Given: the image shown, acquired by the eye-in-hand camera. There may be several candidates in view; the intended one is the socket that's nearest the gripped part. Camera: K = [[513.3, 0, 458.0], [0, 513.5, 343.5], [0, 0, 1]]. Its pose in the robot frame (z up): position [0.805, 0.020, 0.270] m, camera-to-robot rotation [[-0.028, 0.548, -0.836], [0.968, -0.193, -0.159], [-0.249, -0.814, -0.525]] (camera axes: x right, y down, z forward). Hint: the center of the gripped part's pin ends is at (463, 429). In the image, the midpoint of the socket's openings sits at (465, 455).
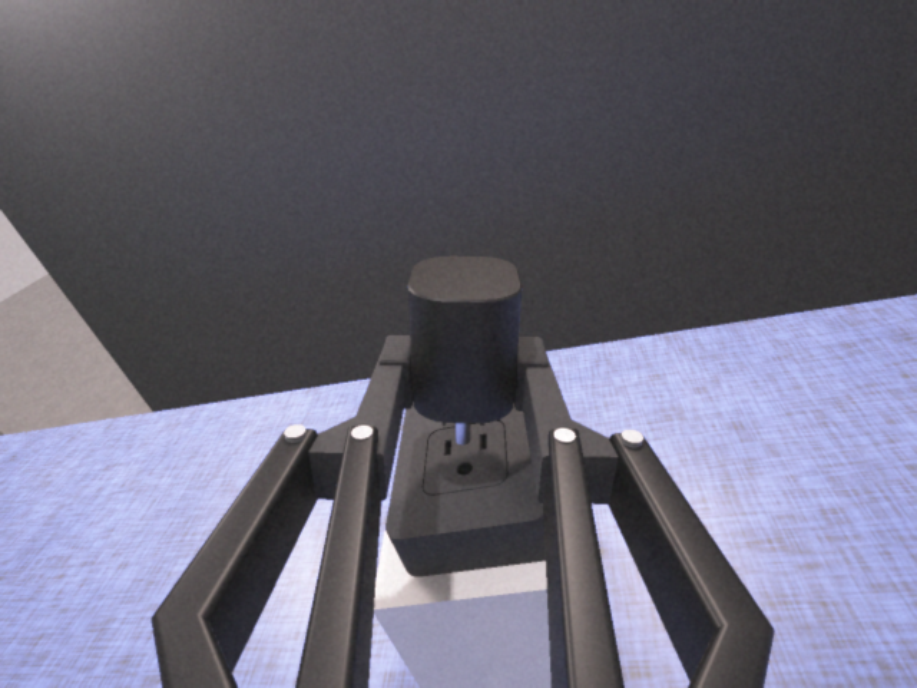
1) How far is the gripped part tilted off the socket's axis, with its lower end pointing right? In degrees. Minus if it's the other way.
-15.4
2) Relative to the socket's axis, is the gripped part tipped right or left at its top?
Right
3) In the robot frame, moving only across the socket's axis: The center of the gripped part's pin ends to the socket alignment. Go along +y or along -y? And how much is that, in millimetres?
-y, 2 mm
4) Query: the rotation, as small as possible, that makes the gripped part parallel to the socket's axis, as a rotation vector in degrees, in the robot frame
[15, 5, 0]
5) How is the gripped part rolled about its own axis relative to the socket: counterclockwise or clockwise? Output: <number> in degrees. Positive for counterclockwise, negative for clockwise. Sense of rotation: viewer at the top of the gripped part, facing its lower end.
1.4
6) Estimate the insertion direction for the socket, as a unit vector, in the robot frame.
[0.00, 0.00, -1.00]
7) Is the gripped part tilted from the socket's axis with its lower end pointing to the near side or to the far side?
Near side
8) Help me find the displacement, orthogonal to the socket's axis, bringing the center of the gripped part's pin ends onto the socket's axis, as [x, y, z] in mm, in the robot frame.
[0.4, -2.0, 0.0]
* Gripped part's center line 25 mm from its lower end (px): (463, 364)
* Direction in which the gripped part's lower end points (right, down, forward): [-0.01, 0.88, 0.47]
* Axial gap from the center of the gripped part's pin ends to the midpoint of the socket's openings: 11 mm
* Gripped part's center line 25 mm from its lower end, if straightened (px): (443, 370)
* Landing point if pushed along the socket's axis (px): (471, 453)
